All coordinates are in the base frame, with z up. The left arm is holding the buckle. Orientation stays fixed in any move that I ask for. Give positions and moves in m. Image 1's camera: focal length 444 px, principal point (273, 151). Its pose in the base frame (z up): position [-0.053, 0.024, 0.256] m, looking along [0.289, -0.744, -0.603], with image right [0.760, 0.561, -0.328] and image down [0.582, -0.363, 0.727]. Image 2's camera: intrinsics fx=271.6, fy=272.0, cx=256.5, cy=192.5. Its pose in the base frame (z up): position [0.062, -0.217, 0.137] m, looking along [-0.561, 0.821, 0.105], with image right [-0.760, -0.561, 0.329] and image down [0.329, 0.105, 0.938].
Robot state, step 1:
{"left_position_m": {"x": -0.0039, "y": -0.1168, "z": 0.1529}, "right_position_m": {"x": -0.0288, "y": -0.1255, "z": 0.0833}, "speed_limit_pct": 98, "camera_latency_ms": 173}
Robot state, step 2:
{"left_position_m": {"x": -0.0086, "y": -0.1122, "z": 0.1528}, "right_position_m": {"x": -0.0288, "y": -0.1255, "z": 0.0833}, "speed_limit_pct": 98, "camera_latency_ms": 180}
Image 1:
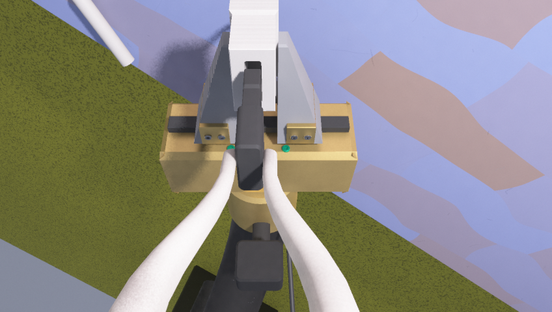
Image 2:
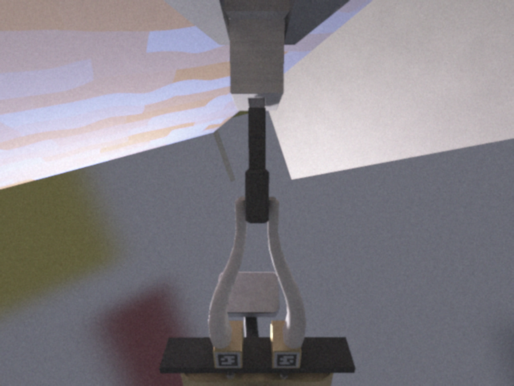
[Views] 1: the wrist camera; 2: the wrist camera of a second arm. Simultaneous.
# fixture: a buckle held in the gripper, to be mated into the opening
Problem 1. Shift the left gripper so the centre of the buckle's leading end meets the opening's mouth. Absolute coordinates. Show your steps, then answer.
Now at {"x": -0.0086, "y": -0.1122, "z": 0.1528}
Move by {"x": -0.0009, "y": -0.0008, "z": -0.0035}
x: -0.0086 - 0.0009 = -0.0095
y: -0.1122 - 0.0008 = -0.1130
z: 0.1528 - 0.0035 = 0.1493
=> {"x": -0.0095, "y": -0.1130, "z": 0.1493}
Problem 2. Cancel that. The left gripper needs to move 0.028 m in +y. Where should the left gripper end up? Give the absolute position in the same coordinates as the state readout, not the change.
{"x": -0.0086, "y": -0.0842, "z": 0.1528}
